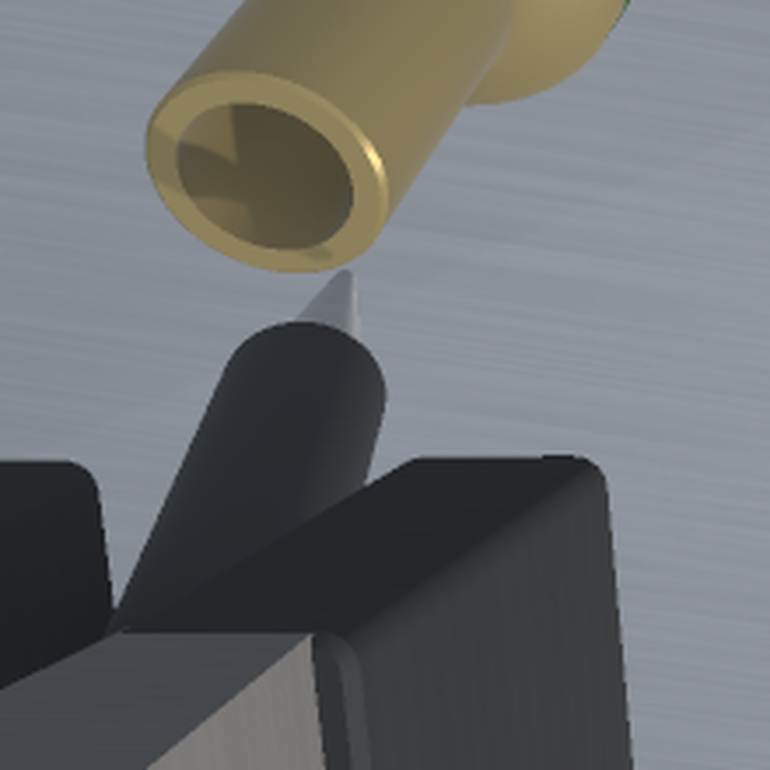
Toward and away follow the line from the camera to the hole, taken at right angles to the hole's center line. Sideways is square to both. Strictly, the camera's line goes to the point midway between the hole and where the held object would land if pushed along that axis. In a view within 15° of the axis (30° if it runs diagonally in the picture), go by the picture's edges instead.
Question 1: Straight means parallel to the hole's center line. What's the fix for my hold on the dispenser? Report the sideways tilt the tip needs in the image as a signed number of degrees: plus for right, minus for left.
3°

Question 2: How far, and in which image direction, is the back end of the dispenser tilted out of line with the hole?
3° to the right

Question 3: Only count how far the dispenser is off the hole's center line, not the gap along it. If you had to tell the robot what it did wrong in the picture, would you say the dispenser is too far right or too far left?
I'd say it's too far right.

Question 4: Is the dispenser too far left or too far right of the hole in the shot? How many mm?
Right, 7.8 mm

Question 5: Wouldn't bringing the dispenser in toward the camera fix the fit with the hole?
Yes

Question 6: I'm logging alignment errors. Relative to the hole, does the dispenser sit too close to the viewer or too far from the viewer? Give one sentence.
It sits too far from the viewer.

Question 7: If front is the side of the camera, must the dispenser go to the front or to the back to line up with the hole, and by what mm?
To the front, 2.4 mm.

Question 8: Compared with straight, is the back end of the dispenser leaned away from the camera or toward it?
Toward the camera
